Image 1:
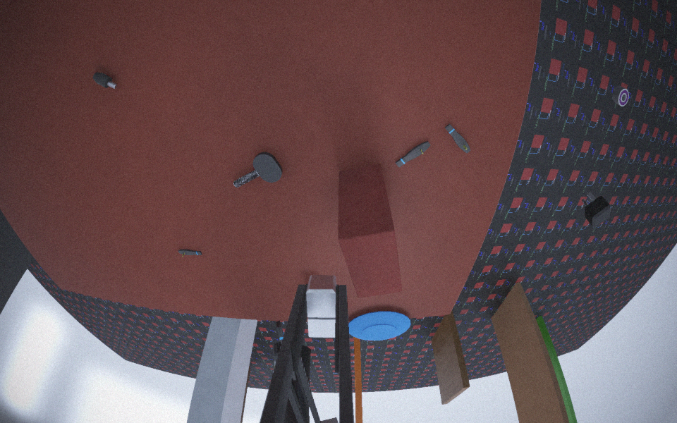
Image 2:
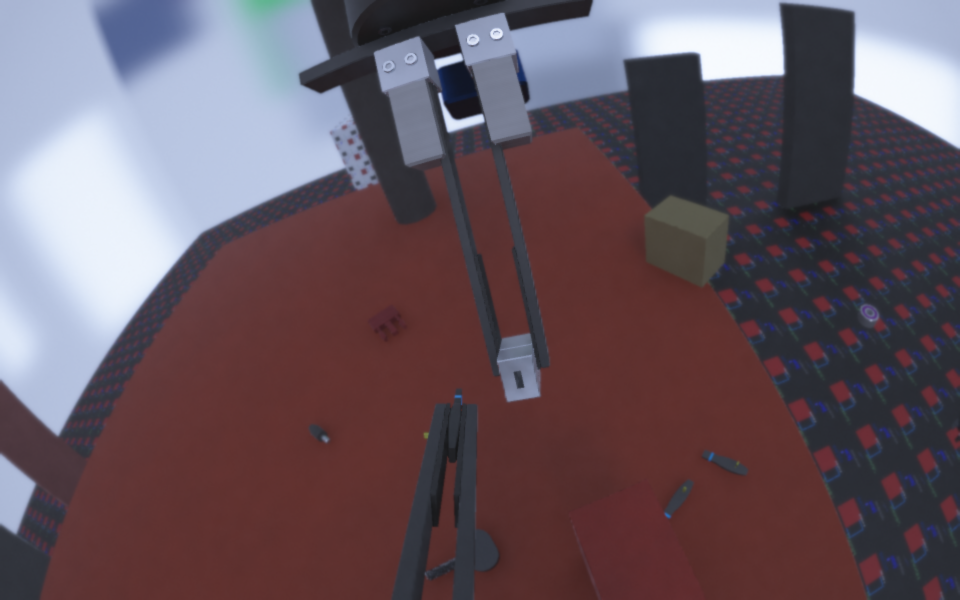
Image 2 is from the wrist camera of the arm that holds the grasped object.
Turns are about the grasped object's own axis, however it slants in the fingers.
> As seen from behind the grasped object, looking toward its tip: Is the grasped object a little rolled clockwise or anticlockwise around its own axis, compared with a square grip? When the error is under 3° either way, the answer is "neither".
neither

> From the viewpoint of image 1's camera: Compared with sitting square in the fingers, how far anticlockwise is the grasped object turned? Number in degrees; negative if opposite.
0.0

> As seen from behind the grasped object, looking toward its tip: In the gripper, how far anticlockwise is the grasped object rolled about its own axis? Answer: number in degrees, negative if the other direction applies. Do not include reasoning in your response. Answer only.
0.0
